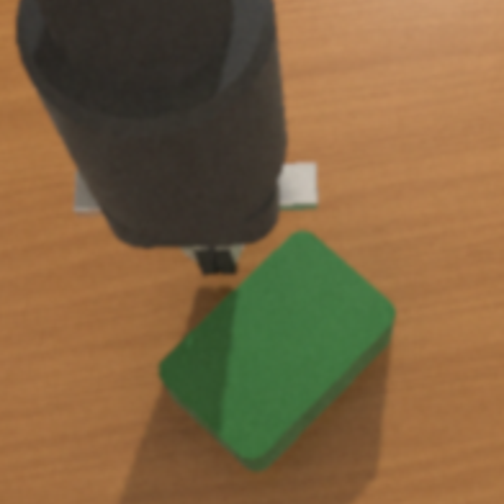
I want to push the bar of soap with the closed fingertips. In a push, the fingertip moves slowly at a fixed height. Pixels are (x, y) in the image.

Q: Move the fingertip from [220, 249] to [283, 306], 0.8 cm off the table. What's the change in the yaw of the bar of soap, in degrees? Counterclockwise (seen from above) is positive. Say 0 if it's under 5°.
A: -20
